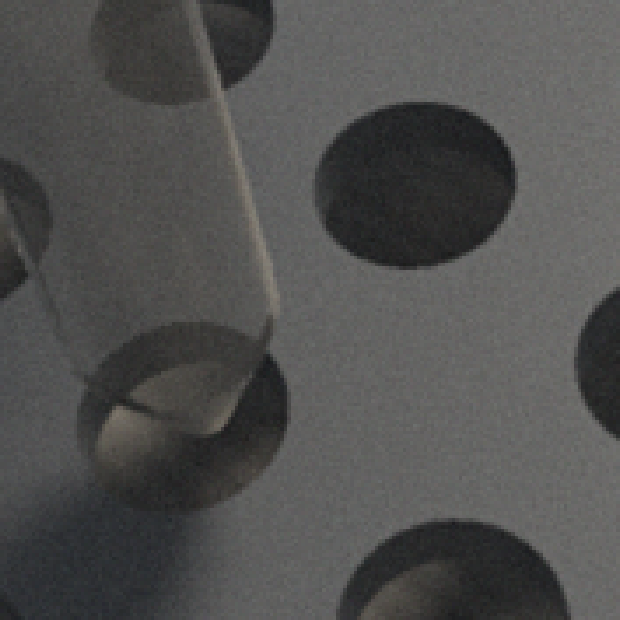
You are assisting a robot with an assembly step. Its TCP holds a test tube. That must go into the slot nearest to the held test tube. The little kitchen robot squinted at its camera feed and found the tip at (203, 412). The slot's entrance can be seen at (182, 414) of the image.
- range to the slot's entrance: 19.1 cm
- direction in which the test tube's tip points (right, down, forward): [0.14, 0.62, 0.77]
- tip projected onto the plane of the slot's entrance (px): (211, 434)

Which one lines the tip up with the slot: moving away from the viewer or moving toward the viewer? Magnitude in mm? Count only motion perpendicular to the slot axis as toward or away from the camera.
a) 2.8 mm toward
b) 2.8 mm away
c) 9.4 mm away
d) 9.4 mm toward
b

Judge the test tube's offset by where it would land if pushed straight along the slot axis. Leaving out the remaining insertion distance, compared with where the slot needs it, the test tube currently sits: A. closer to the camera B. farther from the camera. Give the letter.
A

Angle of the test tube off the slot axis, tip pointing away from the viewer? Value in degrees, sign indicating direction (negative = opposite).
0

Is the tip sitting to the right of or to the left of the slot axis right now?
right

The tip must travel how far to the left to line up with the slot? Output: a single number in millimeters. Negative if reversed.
+1.8
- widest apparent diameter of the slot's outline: 218 px
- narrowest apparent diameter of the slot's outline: 186 px
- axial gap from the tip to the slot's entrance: 3.8 mm
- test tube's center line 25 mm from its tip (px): (145, 249)
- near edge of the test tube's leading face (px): (211, 433)
